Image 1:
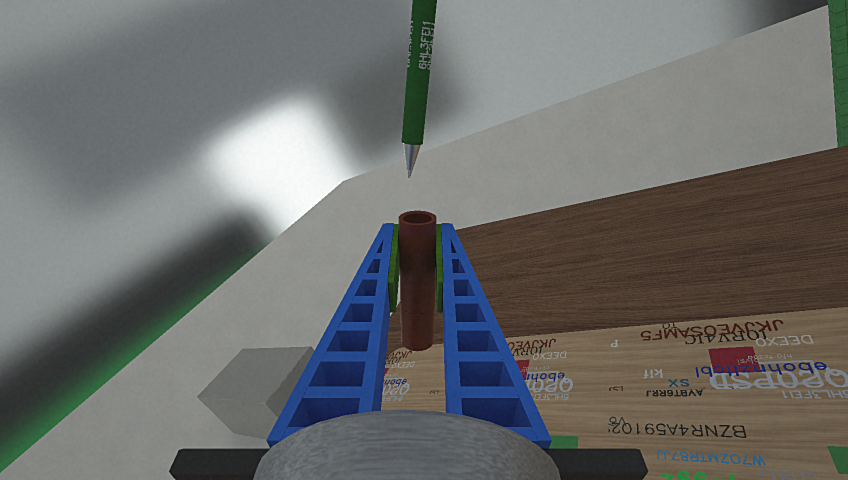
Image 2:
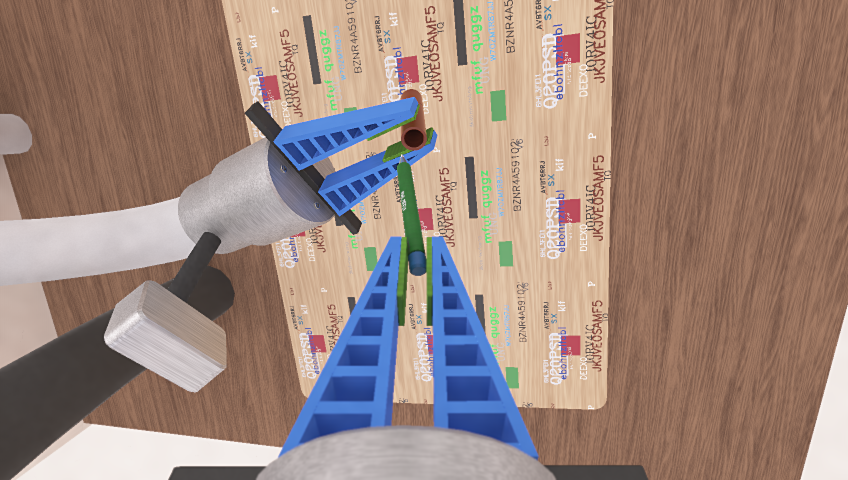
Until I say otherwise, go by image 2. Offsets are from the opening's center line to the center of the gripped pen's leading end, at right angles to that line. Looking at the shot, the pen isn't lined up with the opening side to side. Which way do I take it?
Right
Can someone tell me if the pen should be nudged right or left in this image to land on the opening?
It should be nudged right.
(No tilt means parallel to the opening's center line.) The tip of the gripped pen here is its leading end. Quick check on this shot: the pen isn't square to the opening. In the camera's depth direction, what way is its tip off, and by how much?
Toward the camera, 4.0°
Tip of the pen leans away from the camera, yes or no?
No
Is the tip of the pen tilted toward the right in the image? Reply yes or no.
no
